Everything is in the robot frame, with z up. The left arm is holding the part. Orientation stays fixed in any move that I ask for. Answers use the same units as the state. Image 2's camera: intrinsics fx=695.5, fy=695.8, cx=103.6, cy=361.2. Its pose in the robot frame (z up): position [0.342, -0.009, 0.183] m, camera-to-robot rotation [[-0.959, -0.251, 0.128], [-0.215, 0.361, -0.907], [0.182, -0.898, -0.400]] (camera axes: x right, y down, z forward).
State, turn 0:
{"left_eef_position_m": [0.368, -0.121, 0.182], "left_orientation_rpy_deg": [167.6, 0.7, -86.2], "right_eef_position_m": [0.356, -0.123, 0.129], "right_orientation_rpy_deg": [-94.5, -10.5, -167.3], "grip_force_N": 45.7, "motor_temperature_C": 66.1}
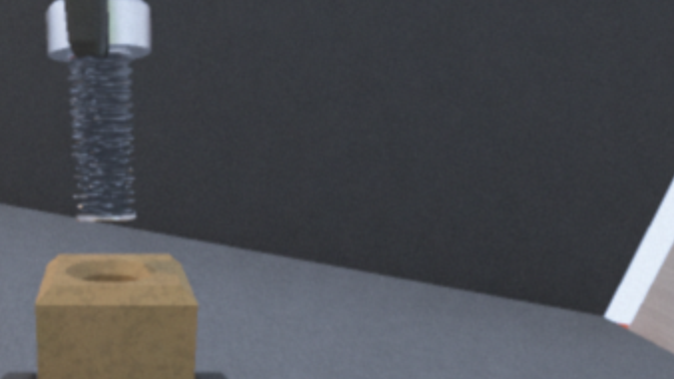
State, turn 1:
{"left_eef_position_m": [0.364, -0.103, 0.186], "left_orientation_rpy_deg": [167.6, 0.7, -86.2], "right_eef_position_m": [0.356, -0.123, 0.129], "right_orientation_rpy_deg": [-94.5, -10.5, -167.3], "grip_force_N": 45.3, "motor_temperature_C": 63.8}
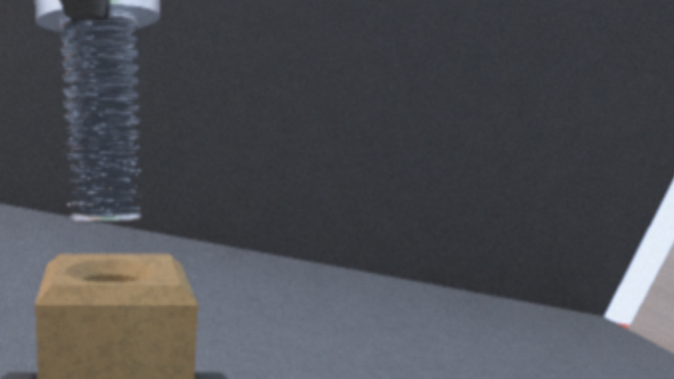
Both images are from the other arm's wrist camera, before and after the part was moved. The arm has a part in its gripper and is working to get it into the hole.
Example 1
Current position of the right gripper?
[0.356, -0.123, 0.129]

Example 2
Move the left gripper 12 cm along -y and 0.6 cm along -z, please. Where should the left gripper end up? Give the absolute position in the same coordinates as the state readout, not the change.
[0.364, -0.223, 0.180]
